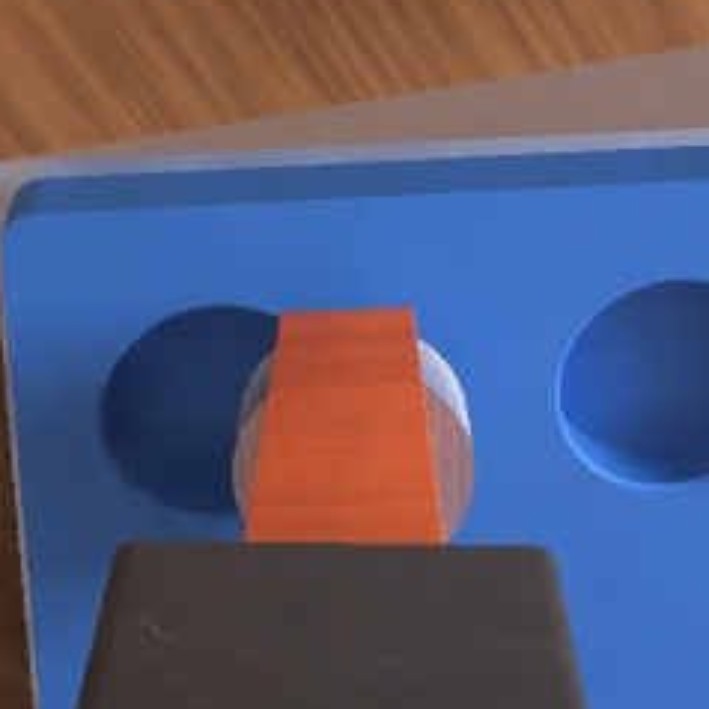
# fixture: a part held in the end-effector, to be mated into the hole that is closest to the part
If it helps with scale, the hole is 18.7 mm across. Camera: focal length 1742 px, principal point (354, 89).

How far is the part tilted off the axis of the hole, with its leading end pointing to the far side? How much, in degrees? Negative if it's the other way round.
2
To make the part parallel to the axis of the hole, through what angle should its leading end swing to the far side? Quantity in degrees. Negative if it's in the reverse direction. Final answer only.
-2
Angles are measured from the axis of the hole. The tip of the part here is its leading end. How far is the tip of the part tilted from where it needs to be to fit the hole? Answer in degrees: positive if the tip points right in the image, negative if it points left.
+5°
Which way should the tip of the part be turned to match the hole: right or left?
Left
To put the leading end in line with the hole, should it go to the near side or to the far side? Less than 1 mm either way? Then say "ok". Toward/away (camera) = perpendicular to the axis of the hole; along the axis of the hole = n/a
near side
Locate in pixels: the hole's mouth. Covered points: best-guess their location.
(218, 415)
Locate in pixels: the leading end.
(353, 420)
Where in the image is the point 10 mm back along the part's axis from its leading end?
(353, 481)
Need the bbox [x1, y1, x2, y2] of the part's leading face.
[245, 320, 460, 516]
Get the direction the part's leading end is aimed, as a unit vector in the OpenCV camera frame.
[0.00, -0.27, 0.96]
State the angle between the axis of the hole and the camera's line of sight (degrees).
28
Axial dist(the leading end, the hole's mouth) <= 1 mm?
yes
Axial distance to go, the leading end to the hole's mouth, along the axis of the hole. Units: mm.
1 mm
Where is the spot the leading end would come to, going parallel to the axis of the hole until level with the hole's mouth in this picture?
(352, 414)
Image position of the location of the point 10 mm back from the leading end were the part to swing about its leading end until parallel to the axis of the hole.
(366, 483)
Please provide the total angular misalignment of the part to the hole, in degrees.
6
